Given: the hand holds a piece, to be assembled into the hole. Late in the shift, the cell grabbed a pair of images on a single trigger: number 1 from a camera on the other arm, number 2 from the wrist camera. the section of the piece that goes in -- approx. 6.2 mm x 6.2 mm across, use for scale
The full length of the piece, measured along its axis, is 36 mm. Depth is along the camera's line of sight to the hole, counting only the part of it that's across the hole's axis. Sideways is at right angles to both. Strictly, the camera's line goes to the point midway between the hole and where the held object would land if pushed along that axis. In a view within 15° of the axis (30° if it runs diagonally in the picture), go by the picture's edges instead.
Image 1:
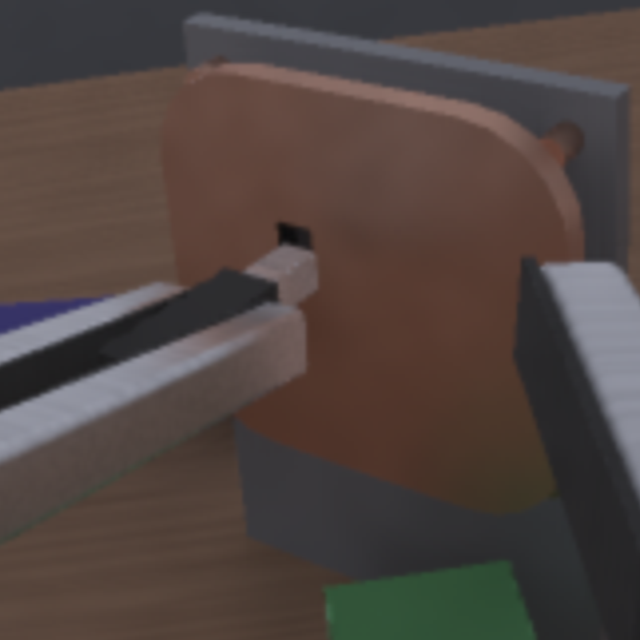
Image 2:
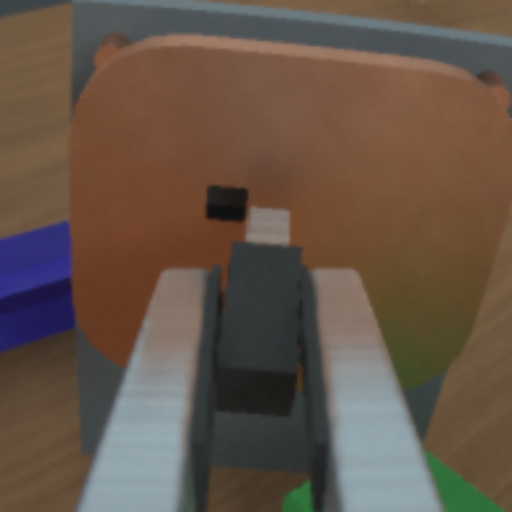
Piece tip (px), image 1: (301, 266)
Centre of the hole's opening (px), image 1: (295, 243)
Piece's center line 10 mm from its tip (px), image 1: (257, 296)
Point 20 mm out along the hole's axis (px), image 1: (213, 303)
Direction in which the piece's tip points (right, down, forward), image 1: [0.64, -0.39, 0.66]
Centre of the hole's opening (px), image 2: (226, 204)
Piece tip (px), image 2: (268, 225)
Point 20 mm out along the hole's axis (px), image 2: (220, 278)
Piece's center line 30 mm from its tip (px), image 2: (257, 356)
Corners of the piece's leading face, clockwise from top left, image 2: (249, 206), (290, 209), (286, 243), (246, 240)
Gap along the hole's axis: 7 mm
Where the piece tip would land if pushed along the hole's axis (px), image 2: (268, 199)
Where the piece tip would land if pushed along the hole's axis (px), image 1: (329, 244)

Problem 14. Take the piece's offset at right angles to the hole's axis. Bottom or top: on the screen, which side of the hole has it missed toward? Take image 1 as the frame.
bottom

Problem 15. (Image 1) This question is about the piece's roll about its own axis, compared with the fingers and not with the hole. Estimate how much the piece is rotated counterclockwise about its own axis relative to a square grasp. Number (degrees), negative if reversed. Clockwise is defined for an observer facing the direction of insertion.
-4

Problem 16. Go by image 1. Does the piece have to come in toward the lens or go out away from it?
out

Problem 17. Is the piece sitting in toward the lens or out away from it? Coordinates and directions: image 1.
in

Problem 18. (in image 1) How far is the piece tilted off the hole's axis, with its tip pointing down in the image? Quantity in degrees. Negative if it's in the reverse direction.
2
